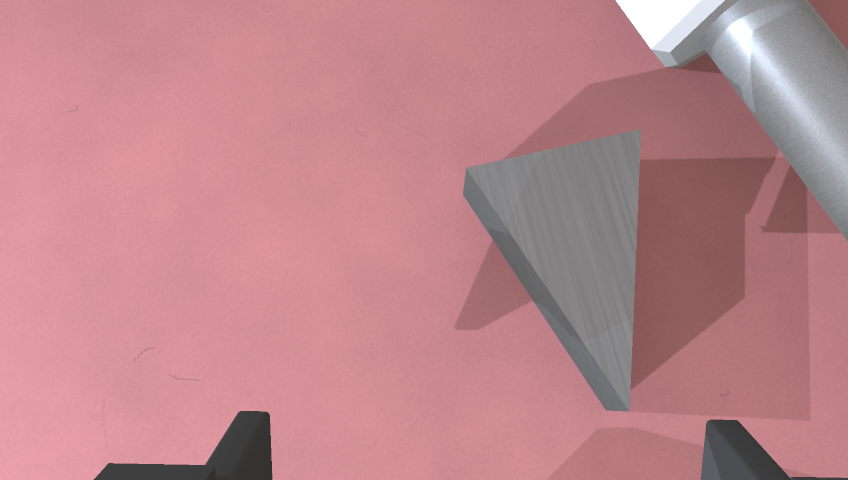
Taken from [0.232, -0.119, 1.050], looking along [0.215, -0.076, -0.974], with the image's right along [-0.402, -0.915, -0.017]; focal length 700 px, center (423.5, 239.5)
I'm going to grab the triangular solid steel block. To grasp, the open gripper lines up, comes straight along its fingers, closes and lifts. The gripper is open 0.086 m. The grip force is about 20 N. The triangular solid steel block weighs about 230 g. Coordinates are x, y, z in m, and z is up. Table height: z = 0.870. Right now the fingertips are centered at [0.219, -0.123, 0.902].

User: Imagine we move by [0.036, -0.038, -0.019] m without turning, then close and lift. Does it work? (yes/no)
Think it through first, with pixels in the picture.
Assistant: Open fingertips: [384, 241] and [739, 246]
Their height above the table: 0.014 m
Way in: clear.
The fingers overlap it by 0.014 m from their tips.
Width at the pads: 0.033 m
Once gripped, the pads press on it about 20° from head-on.
Weight: about 230 g
Center of mass: [569, 241]
The pads can hold that.
Answer: yes

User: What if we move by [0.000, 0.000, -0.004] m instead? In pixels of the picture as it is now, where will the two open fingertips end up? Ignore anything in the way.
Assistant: [276, 451] and [693, 459]
